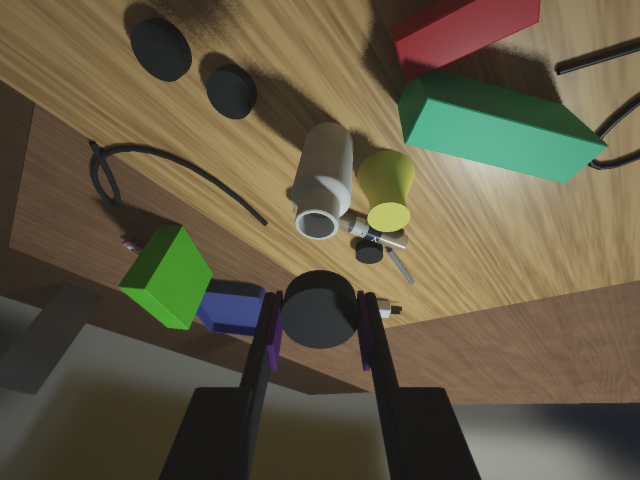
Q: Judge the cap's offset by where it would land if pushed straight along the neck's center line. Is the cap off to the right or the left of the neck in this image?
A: The right
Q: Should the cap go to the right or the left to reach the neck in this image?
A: The left
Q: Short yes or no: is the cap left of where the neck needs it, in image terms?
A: No
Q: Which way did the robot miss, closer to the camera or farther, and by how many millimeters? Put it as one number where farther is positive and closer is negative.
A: -9.1 mm
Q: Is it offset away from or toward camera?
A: Toward
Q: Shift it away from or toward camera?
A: Away
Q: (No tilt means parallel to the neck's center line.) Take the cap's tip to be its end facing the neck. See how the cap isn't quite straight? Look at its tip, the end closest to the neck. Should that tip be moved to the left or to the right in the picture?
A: Right
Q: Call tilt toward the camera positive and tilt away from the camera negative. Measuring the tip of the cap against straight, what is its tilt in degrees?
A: -25°
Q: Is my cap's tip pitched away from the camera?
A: Yes.
